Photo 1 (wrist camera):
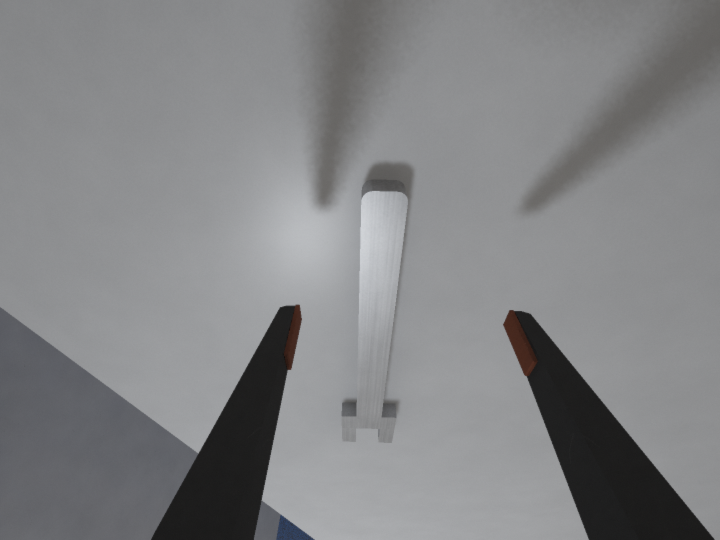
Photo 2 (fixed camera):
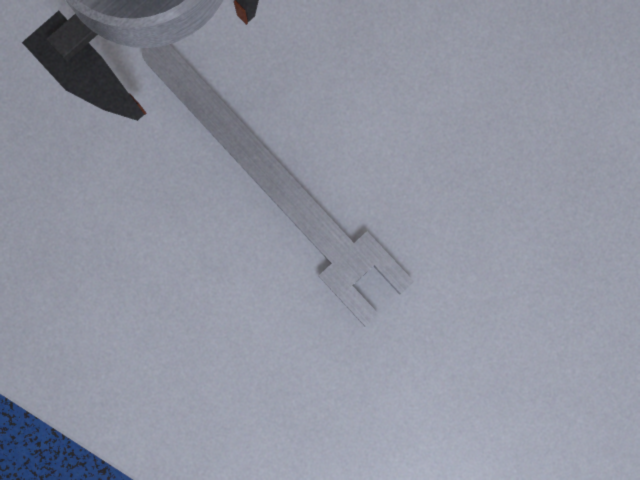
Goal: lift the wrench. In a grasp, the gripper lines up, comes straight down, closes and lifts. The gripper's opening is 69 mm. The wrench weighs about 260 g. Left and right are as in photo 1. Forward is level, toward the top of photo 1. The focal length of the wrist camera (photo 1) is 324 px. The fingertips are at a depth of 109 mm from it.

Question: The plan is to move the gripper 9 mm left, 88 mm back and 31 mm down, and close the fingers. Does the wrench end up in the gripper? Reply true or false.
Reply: true
